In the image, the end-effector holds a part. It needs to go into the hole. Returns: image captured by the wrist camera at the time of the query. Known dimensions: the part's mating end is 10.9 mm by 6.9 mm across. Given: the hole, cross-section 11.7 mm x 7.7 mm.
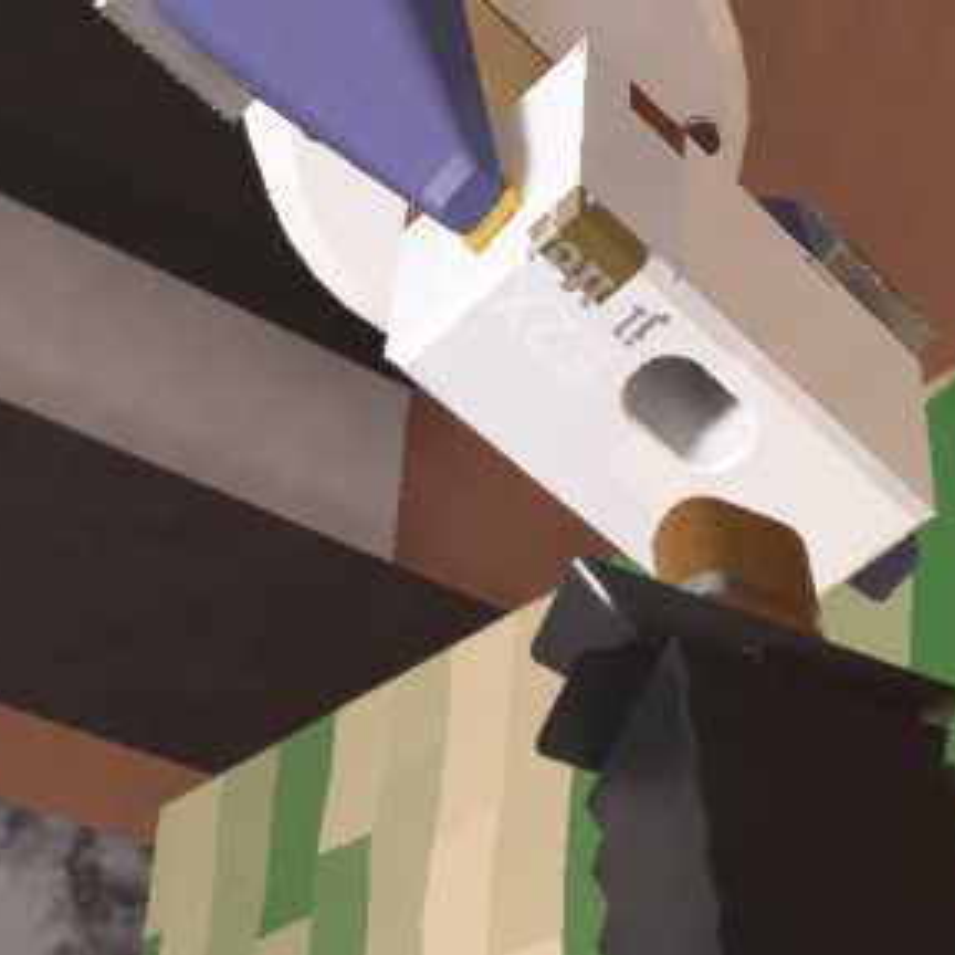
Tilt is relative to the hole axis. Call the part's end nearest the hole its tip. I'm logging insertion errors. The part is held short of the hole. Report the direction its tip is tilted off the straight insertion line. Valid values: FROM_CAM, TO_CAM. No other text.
FROM_CAM

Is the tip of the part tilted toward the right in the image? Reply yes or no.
no

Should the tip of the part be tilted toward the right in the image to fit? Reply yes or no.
yes

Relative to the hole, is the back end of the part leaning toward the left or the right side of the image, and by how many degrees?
Toward the right side, 5 degrees

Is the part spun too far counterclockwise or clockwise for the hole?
Counterclockwise

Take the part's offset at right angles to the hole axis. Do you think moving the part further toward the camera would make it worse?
Yes

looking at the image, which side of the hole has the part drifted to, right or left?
right

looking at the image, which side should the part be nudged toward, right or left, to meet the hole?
left

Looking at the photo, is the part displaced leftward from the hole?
No
